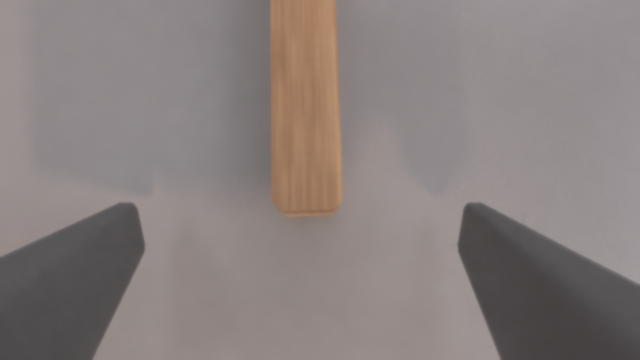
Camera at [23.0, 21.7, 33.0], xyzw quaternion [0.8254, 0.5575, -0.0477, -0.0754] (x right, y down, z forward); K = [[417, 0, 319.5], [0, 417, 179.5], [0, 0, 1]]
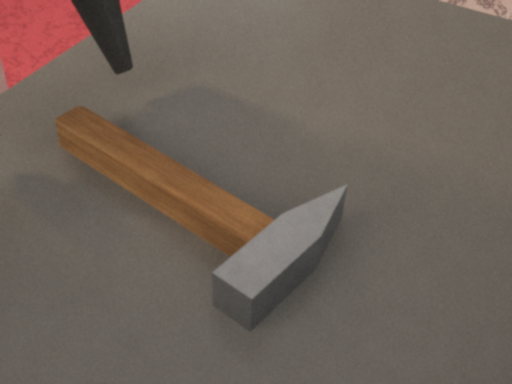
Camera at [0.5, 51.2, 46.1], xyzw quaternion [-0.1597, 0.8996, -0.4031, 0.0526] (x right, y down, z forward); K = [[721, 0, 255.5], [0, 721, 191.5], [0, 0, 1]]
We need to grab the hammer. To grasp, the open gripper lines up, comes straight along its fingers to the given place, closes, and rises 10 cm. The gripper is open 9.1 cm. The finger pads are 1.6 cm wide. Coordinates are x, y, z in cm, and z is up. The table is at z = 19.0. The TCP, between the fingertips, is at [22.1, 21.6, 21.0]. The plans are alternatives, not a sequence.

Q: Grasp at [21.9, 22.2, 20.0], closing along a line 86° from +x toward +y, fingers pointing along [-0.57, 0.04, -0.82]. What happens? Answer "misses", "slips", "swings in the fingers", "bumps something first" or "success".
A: slips

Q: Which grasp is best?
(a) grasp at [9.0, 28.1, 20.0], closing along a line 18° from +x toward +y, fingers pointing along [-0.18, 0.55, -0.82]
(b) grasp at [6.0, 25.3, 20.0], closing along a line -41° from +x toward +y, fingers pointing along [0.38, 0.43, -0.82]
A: (b)

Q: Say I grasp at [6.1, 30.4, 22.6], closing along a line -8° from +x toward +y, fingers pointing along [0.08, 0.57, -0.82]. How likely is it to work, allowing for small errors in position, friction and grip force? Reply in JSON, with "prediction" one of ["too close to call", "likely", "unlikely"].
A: {"prediction": "unlikely"}

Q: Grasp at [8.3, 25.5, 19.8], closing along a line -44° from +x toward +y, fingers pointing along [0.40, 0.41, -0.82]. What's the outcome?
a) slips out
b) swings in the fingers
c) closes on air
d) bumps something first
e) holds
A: e

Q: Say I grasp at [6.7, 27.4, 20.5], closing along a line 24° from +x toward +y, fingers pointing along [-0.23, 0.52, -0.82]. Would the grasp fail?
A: Yes

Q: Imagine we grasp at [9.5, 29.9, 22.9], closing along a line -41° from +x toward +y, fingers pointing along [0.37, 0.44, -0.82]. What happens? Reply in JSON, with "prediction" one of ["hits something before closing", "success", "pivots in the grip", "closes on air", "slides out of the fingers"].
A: {"prediction": "closes on air"}

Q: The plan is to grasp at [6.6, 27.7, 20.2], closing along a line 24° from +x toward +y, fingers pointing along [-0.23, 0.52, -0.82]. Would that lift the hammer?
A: No

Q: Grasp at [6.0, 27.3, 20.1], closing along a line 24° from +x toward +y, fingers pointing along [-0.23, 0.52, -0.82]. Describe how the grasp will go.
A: It slips out of the fingers as they lift.
